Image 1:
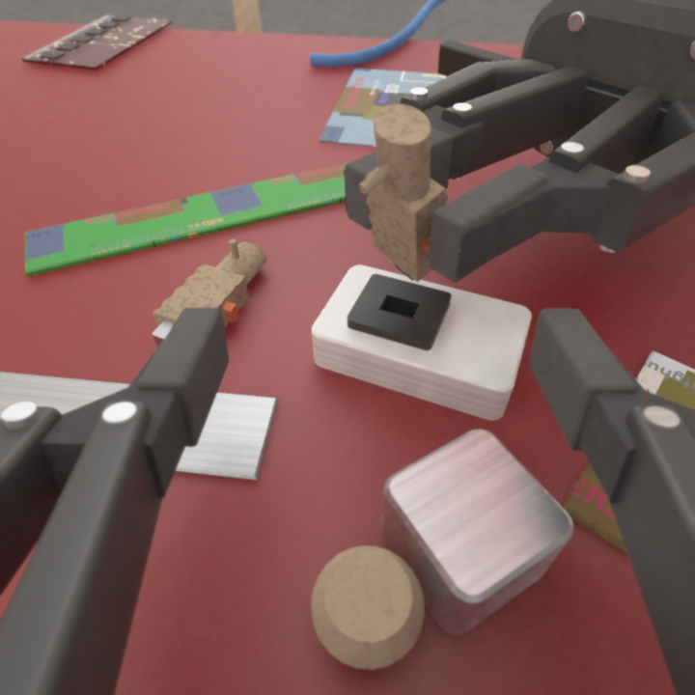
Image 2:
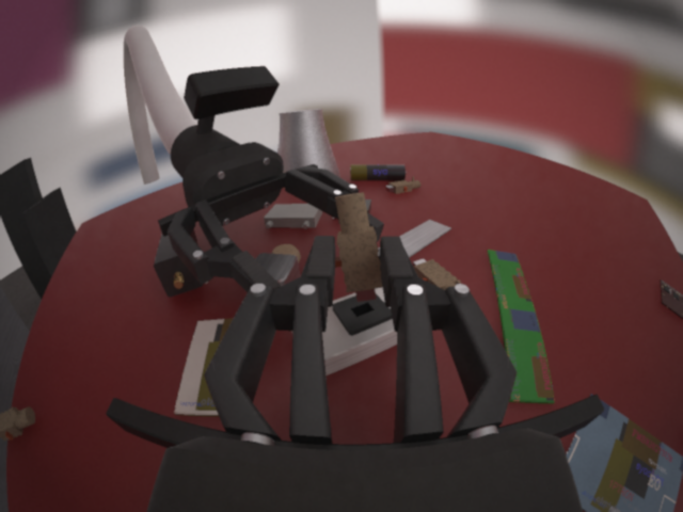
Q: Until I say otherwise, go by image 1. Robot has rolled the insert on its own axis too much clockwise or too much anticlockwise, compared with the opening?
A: clockwise
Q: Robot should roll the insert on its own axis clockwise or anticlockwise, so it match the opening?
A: anticlockwise
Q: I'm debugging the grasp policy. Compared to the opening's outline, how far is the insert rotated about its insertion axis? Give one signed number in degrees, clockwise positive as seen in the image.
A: 27°
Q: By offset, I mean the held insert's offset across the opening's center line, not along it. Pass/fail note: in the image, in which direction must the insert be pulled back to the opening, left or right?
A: Left
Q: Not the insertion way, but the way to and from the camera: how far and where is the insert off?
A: 3.9 mm too far from the camera
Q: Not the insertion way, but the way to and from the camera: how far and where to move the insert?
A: 3.9 mm closer to the camera
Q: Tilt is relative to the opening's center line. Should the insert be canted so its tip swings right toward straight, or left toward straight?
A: Left
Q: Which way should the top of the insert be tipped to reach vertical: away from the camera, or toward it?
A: away
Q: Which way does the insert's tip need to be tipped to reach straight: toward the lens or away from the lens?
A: Toward the lens, by 18°.
